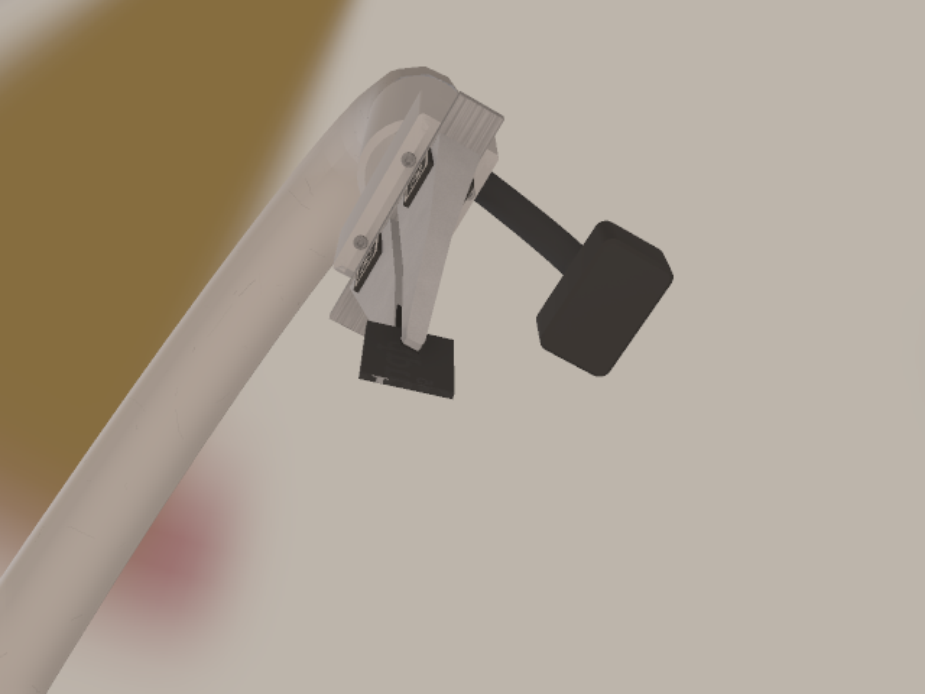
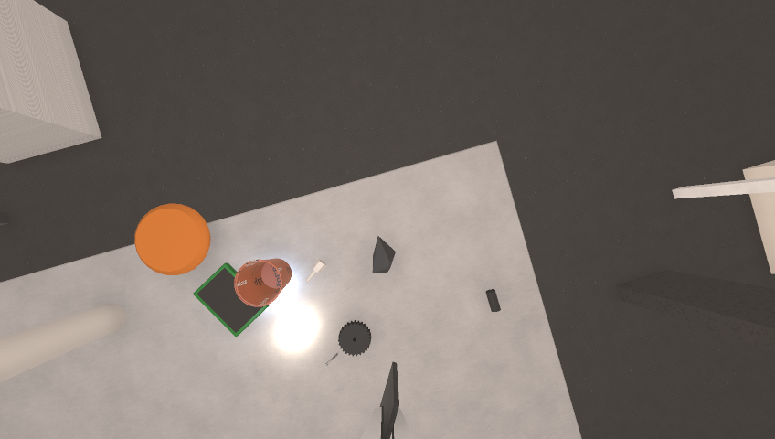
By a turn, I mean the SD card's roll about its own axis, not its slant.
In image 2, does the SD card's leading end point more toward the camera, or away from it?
Away
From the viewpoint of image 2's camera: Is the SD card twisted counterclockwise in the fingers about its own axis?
No
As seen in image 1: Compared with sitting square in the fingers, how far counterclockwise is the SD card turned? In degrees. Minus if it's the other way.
+16
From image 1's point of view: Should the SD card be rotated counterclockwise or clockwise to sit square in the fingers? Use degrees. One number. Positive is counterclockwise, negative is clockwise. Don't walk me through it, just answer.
-16
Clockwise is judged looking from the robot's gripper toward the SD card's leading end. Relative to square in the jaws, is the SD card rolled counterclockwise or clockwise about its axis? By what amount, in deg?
16° clockwise
